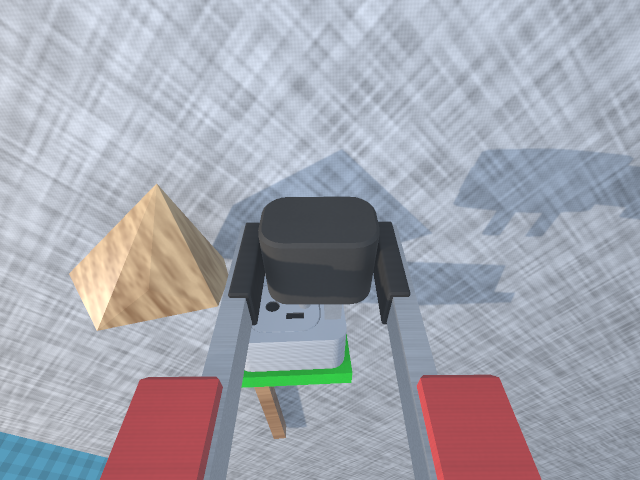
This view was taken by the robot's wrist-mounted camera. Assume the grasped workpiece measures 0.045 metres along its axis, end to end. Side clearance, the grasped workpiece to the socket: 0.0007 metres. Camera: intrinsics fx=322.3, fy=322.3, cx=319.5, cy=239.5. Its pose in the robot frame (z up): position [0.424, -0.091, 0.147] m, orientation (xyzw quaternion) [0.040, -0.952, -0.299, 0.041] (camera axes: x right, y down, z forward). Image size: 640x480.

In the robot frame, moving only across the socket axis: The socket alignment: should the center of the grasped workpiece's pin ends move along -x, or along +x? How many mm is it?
+x, 15.6 mm
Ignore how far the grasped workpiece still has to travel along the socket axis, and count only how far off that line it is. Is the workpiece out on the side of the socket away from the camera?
No
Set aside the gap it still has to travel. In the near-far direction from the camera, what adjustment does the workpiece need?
Move it farther from the camera.
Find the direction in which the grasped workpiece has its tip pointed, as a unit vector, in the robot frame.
[-0.11, 0.98, -0.14]
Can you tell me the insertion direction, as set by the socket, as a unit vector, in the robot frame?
[-0.09, 1.00, 0.00]
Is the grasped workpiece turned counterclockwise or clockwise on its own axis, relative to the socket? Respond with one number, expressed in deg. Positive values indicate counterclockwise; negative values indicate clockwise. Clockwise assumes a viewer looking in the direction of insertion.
-2.7
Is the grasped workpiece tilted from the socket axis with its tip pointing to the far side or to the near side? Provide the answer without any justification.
Far side
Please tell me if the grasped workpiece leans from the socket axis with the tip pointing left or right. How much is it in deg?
Right, 1.3°
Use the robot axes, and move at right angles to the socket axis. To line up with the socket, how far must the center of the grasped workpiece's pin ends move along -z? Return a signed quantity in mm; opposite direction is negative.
20.1
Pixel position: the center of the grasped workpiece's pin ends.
(319, 304)
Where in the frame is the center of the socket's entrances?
(284, 306)
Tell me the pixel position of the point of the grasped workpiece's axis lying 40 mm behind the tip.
(319, 229)
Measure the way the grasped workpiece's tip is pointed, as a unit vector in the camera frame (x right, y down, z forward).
[0.00, 0.73, 0.68]
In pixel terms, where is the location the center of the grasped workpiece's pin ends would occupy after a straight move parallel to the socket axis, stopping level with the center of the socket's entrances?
(318, 338)
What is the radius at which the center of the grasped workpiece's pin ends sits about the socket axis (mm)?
25.5 mm
